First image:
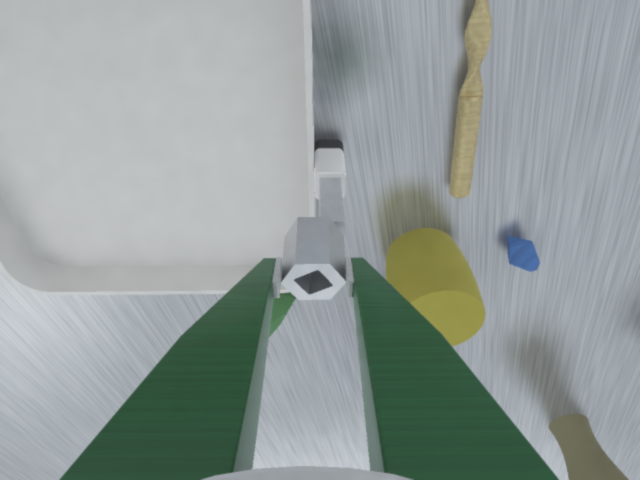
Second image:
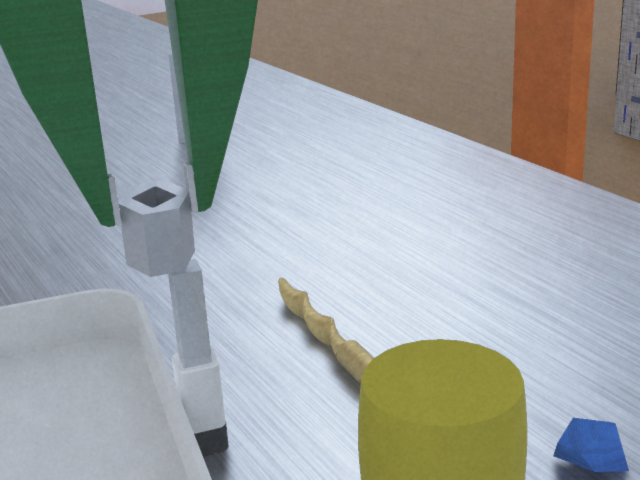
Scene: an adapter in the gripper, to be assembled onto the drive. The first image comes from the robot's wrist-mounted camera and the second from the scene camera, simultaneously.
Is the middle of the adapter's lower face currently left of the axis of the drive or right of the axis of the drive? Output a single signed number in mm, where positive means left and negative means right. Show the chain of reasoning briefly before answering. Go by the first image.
Leading end at (314, 235), drive at (331, 232)
Gap along the axis ≈ 3.6 mm
Pushed straight on, it lands at (314, 229)
Its miss has a component of 17.6 px left
Scale that way ≈ 2.67 px/mm
Offset = 17.6 / 2.67 = 6.6 mm
=> 6.6
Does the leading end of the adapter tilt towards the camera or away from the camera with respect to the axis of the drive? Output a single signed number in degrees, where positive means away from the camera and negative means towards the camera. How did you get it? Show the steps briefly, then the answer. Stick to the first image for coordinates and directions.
Leading end at (314, 235)
20 mm back along its center line: (313, 277)
If it were straight, that would be at (313, 271)
The difference has a component of 6.5 px away from the camera
At about 2.25 px/mm, that's 6.5 / 2.25 = 2.9 mm
Its rear end leans asin(2.9 / 20) = 8° that way, so its leading end points towards the camera
=> -8
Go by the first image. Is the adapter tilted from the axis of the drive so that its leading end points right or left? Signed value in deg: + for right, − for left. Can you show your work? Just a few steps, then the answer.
Leading end at (314, 235)
20 mm back along its center line: (313, 277)
If it were straight, that would be at (313, 271)
The difference has a component of 0.3 px left
At about 3.03 px/mm, that's 0.3 / 3.03 = 0.1 mm
Its rear end leans asin(0.1 / 20) = 0° that way
=> 0
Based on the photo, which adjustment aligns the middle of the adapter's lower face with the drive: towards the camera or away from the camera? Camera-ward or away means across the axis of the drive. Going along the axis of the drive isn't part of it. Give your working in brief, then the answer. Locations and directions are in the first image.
The first image: leading end at (314, 235), drive at (331, 232)
The second image: leading end at (161, 258), drive at (184, 267)
Let g be the gap along the axis, d the offset away from the first image's camera, and s the offset to the right in the first image
s ≈ -6.6 mm
In the first image it looks 0.9 mm out along the axis: 0.59 g + 0.8 d + 0.03 s = 0.9
In the second image it looks 3.4 mm out along the axis: 0.91 g - 0.41 d + 0.07 s = 3.4
Solving: g = 3.6 mm, d = -1.3 mm
=> away
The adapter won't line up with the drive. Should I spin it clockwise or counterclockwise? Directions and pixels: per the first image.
Spin it 32° clockwise.
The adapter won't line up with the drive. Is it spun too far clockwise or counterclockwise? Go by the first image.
It's spun 32° too far counterclockwise.
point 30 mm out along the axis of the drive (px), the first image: (334, 288)
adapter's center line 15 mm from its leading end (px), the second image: (156, 217)
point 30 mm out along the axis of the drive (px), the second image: (173, 177)
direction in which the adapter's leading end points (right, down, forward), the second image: [0.01, 0.85, 0.52]
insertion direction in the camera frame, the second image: [0.05, 0.91, 0.40]
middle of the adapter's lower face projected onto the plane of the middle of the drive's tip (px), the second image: (162, 269)
